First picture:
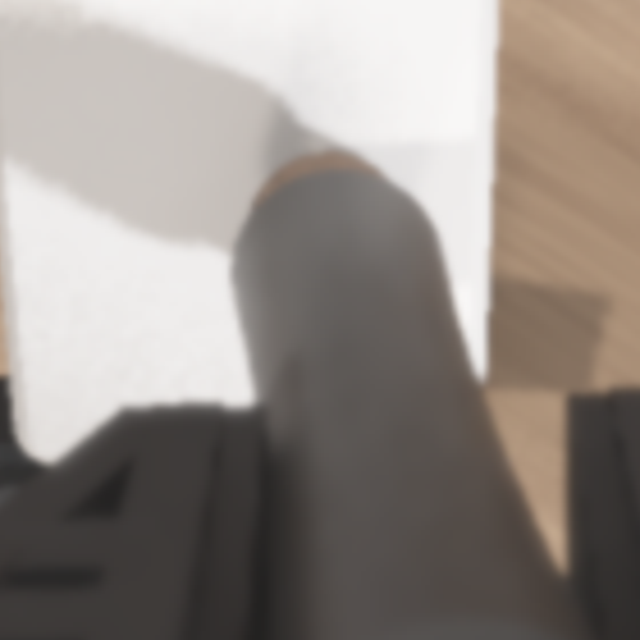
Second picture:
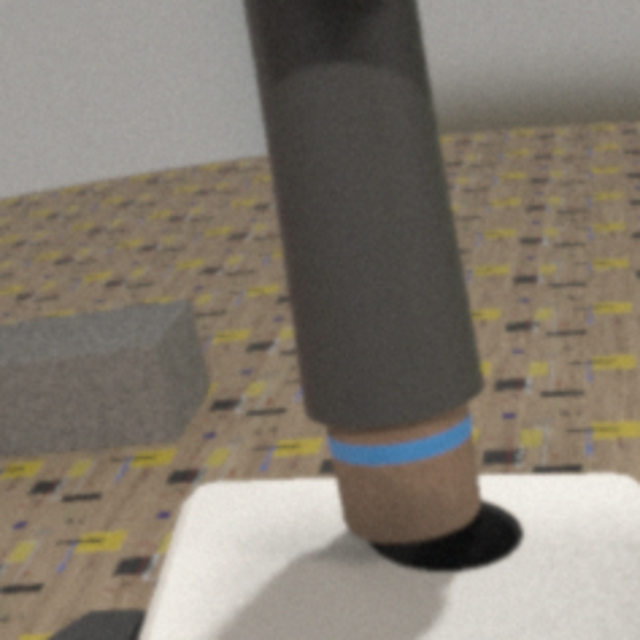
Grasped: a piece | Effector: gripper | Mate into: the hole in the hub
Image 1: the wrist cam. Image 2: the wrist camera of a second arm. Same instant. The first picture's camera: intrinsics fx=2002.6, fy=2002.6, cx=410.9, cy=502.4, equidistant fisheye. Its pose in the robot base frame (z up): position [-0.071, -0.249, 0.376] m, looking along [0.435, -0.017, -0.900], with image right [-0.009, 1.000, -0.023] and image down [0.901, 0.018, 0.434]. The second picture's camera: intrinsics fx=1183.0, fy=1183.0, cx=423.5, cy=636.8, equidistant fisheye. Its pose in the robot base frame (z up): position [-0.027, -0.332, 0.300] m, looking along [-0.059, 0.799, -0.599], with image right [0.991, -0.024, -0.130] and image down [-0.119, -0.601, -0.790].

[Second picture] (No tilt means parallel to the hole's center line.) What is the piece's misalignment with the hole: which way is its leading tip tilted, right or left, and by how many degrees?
Right, 7 degrees
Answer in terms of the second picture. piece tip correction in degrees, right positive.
-7
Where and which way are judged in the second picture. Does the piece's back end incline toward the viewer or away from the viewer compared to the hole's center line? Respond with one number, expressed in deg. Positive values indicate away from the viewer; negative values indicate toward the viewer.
5
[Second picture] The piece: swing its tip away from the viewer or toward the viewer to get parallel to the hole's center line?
Away
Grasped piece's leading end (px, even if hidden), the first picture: (327, 227)
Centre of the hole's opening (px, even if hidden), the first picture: (331, 249)
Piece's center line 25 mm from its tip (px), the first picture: (360, 370)
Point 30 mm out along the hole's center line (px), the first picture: (319, 497)
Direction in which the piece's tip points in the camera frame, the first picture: [-0.11, -0.42, 0.90]
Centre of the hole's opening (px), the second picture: (445, 531)
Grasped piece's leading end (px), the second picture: (413, 513)
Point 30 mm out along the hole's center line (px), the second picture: (442, 129)
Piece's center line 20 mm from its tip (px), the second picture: (370, 249)
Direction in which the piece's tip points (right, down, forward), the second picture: [0.14, 0.86, 0.49]
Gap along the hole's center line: 2 mm
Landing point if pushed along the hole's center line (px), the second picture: (413, 533)
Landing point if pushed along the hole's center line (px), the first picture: (328, 216)
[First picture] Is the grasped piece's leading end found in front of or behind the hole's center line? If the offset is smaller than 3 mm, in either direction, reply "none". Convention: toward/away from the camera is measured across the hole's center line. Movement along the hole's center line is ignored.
none
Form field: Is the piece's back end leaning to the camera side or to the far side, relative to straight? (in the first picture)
The back end leans 8° to the camera side.
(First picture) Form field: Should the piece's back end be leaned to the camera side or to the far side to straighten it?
The back end should be leaned 8° to the far side.
